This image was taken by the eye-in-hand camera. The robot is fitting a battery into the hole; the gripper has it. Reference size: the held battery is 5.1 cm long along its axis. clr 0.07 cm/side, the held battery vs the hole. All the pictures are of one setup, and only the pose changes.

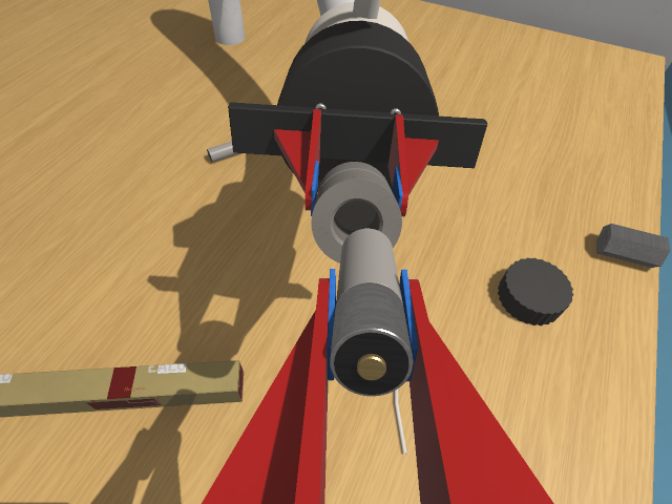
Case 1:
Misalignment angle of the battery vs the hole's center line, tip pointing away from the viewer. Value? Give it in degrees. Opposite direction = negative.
-2
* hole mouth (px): (356, 224)

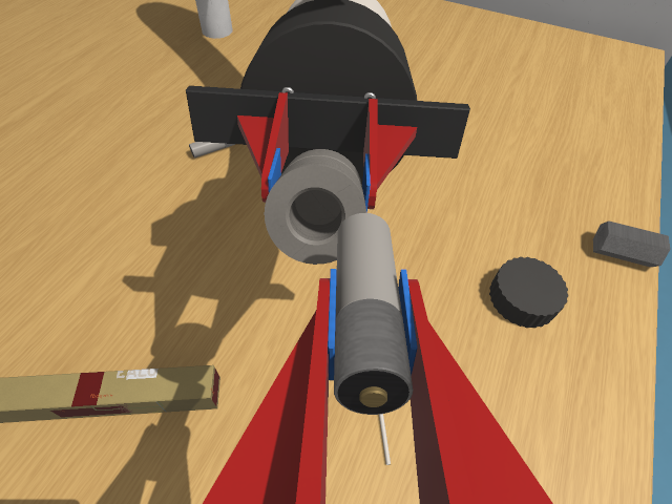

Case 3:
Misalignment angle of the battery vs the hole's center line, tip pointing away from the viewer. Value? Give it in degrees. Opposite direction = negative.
-17

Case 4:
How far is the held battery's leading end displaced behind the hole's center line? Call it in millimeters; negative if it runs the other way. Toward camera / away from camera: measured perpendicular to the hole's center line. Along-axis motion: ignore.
1.0
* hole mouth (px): (315, 216)

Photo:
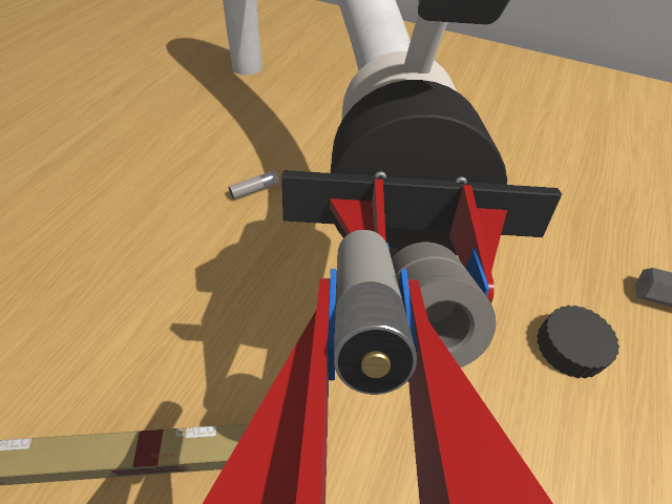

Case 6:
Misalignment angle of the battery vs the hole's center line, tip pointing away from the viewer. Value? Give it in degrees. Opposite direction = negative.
-3

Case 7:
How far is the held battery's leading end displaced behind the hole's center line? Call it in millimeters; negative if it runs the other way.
-31.0
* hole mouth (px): (444, 327)

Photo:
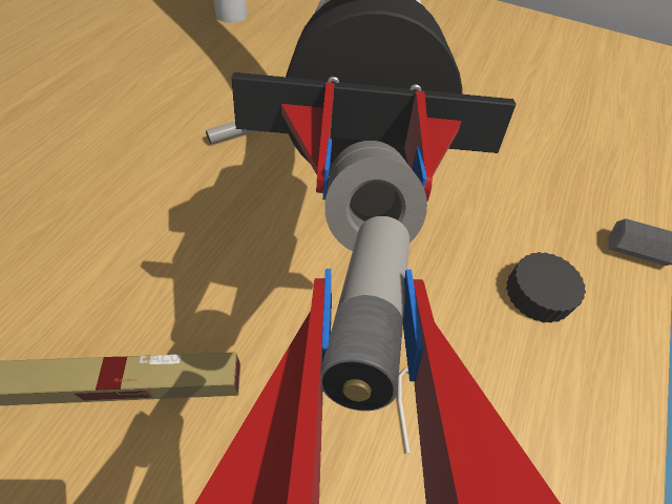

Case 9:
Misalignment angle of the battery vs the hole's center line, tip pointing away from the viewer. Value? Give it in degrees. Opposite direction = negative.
-10

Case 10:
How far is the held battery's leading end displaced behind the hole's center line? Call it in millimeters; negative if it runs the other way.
4.5
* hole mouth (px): (375, 209)

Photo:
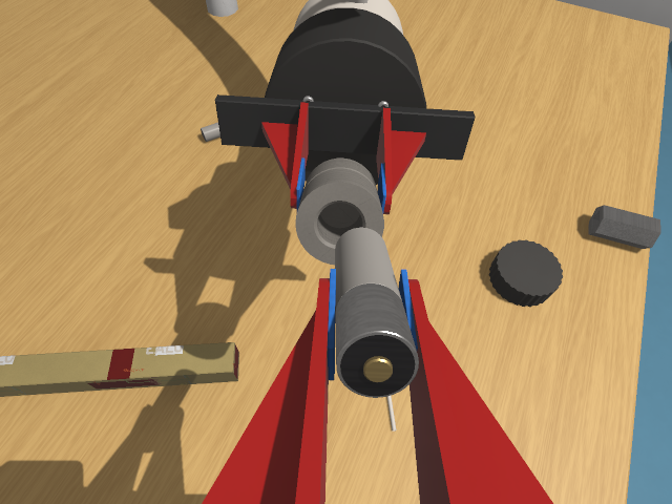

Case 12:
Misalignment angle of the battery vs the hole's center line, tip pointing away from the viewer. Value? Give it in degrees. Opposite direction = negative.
1

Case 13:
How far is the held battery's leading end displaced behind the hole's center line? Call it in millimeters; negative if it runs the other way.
-3.5
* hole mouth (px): (339, 225)

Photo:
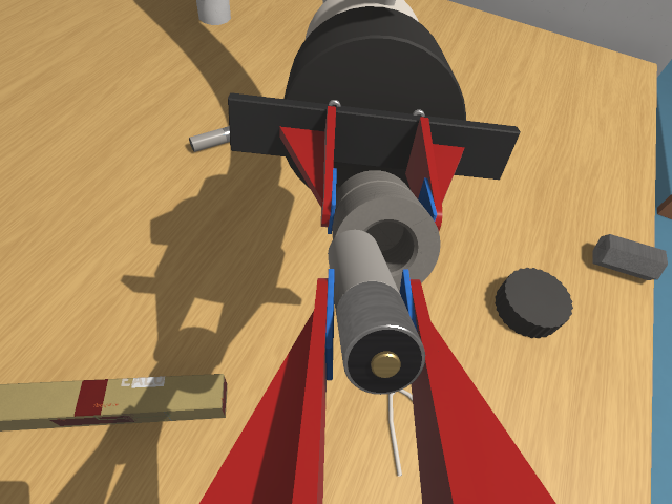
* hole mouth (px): (387, 249)

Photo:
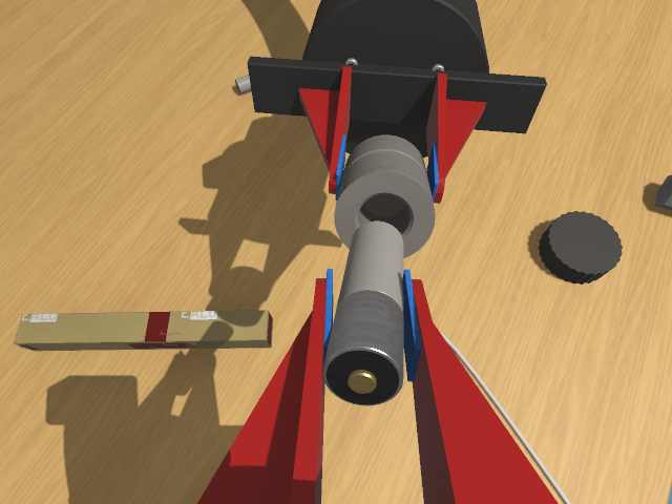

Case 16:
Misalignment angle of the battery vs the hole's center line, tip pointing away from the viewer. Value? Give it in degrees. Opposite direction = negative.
2

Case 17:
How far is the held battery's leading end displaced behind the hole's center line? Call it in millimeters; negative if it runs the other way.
-0.1
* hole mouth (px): (384, 219)

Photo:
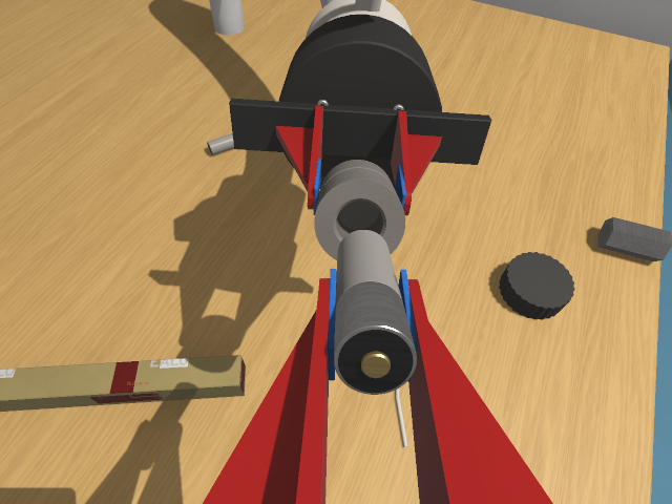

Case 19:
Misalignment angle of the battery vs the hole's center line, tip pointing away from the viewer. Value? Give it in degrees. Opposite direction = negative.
0

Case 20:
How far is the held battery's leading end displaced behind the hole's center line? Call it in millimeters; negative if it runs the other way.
0.0
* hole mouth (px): (359, 224)
